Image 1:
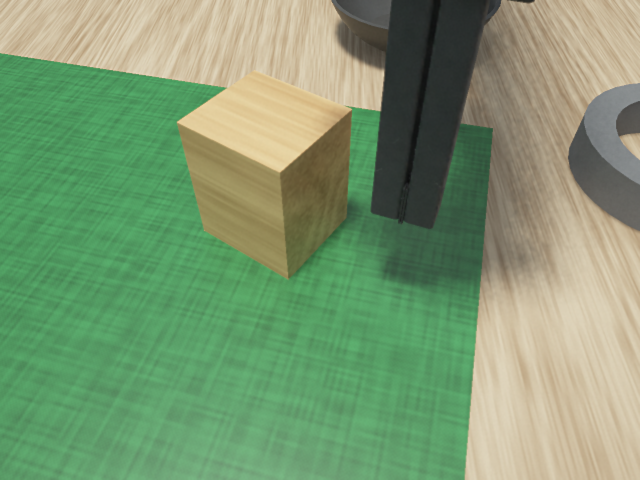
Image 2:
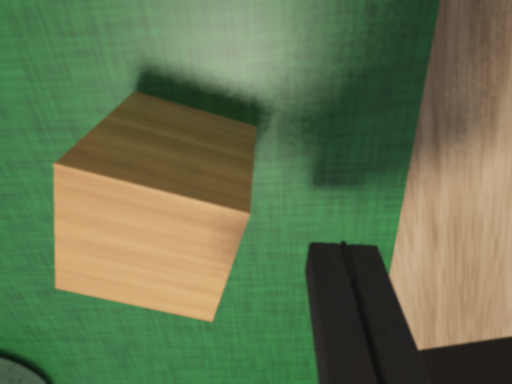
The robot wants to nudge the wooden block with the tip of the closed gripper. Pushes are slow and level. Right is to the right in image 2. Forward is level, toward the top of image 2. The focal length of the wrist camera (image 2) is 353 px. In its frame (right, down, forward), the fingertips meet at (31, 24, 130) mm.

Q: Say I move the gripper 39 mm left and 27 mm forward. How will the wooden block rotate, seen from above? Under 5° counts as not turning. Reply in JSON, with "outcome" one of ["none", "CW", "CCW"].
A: {"outcome": "CCW"}

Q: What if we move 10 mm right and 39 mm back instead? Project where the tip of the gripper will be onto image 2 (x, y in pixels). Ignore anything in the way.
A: (351, 325)

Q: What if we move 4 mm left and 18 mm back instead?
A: (323, 290)
